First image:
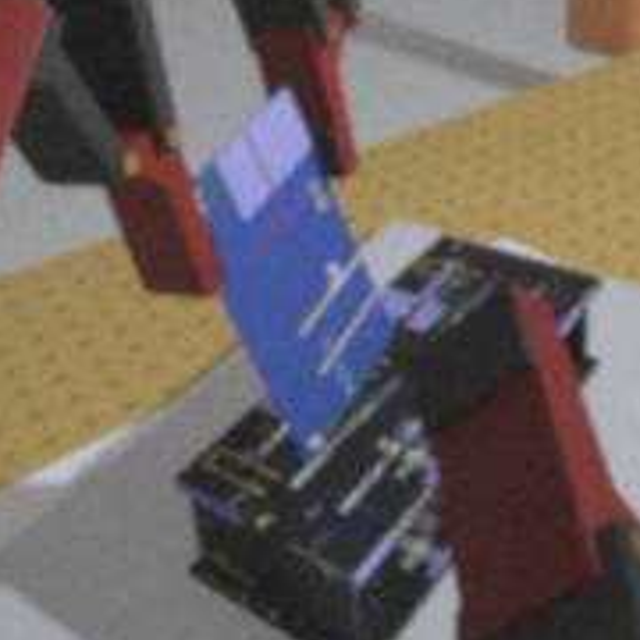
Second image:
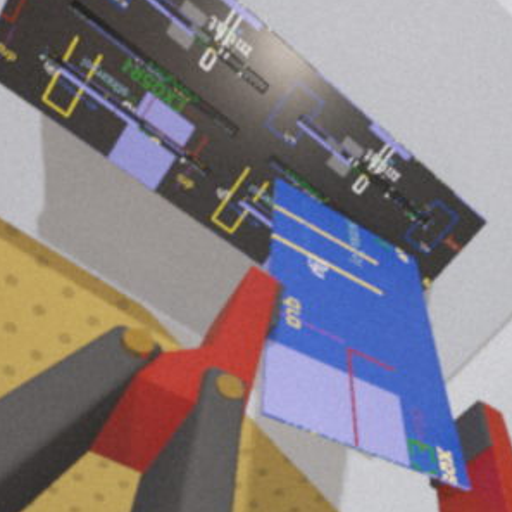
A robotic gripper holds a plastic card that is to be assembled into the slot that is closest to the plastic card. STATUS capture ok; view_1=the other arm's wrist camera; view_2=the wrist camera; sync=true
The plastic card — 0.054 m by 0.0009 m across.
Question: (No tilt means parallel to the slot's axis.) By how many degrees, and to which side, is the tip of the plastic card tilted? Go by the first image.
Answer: 17° to the right
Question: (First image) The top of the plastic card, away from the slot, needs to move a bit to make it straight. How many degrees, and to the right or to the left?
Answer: 17° to the right
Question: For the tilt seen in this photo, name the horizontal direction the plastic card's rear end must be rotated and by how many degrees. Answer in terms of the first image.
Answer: Right, 17°
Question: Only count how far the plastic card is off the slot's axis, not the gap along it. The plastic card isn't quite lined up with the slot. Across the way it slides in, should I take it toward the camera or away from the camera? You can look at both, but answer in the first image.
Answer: away
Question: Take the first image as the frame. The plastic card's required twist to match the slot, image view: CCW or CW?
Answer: CW
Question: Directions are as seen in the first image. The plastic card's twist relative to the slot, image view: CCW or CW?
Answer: CCW
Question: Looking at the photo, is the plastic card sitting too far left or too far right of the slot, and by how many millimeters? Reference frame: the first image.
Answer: Too far right, 1.0 mm
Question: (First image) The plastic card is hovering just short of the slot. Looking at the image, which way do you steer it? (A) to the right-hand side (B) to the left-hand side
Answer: B
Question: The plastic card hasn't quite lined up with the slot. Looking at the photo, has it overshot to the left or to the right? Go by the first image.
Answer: It has overshot to the right.
